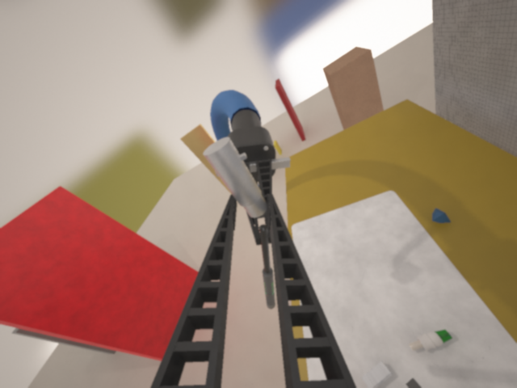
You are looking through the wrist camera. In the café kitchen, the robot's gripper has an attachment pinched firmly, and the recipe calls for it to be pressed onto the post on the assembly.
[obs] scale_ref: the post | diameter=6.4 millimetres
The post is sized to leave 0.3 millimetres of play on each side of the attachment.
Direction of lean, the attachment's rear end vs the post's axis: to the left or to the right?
Left

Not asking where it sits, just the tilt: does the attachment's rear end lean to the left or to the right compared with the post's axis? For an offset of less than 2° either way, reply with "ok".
Left

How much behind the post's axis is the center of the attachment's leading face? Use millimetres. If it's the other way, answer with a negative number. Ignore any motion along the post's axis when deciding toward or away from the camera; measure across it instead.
5.6

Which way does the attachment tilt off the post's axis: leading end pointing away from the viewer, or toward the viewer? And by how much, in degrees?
Toward, 2°

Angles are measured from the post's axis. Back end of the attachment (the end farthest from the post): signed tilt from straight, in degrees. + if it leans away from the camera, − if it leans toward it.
2°

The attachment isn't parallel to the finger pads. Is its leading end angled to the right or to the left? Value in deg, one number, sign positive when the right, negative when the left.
27
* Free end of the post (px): [263, 226]
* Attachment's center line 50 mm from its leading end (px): [221, 154]
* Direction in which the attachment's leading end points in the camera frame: [0.44, 0.70, 0.56]
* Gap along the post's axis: 12.3 mm
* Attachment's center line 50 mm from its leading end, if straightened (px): [250, 146]
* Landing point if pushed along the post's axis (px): [259, 221]
